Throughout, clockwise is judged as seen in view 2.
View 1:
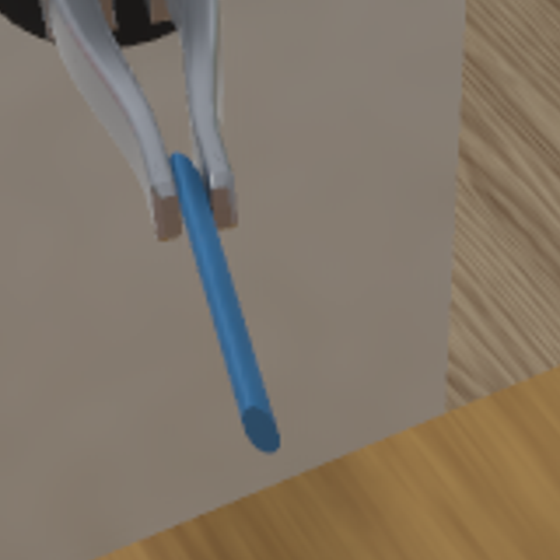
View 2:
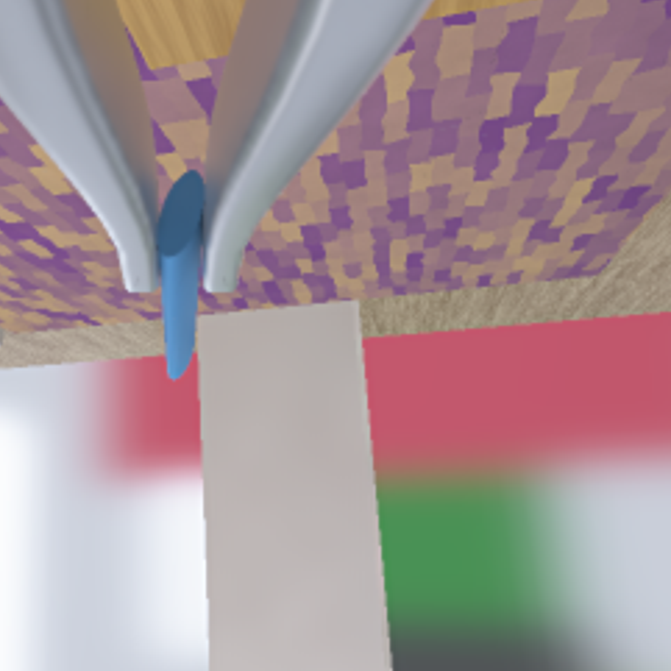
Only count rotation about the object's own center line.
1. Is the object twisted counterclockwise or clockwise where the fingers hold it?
clockwise
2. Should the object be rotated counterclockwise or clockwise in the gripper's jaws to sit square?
counterclockwise
